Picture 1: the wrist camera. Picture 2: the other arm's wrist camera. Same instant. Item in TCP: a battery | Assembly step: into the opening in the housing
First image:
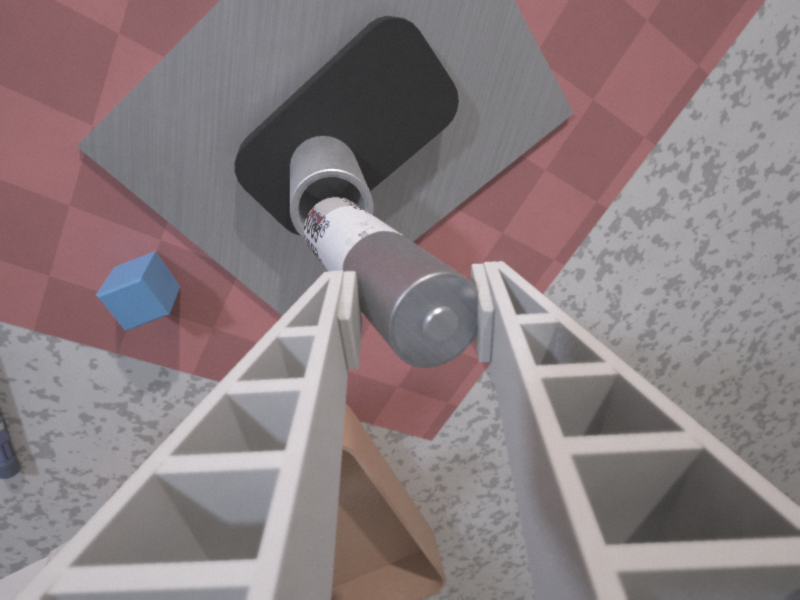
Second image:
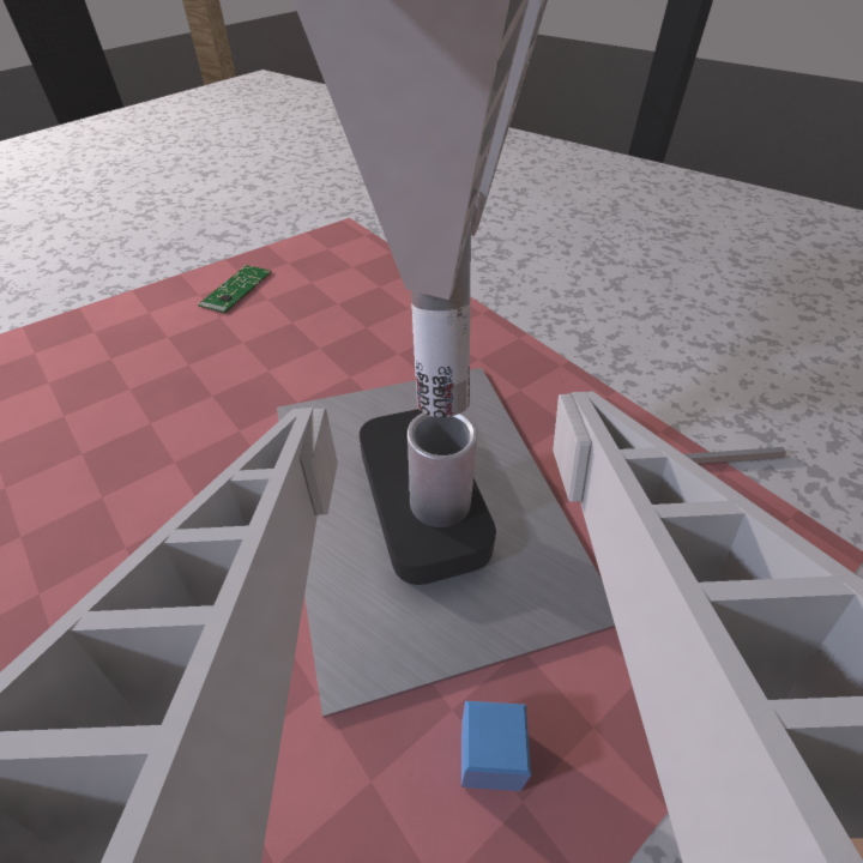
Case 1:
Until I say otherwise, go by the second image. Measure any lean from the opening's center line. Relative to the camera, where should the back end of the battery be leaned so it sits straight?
Toward the camera
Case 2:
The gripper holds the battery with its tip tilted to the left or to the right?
The tip is tilted to the right.
